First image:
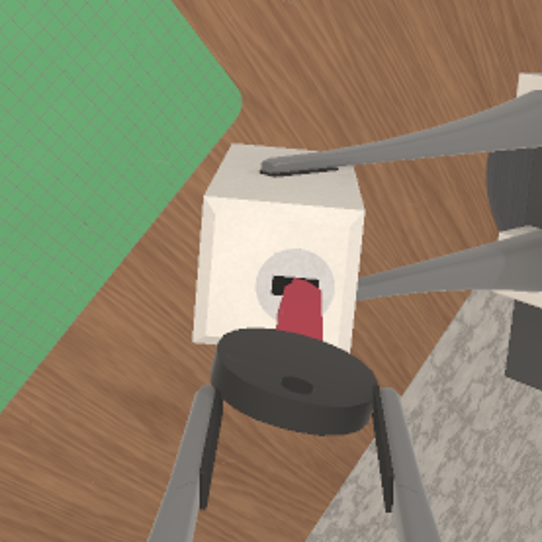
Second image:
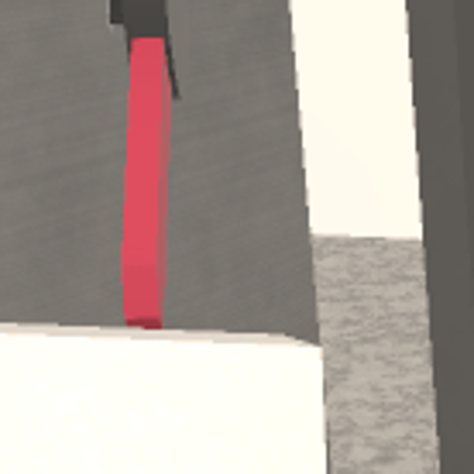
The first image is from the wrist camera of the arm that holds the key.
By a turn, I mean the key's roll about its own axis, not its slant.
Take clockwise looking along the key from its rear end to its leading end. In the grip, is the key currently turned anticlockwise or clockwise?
Clockwise
